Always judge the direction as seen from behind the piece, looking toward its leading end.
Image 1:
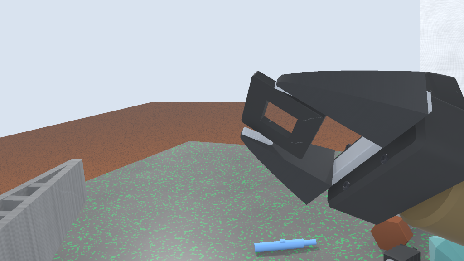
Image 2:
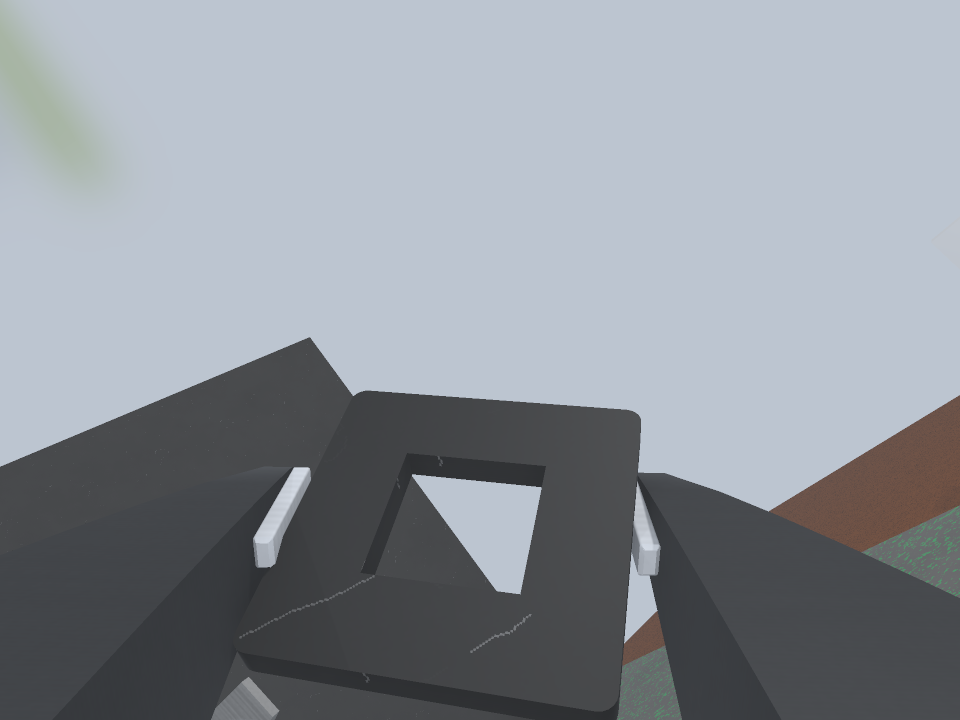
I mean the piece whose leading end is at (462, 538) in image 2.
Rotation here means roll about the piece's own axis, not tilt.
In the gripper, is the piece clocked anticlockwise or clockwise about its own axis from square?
clockwise

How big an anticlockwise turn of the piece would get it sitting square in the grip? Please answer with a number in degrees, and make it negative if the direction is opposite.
11

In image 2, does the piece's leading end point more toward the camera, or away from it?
away
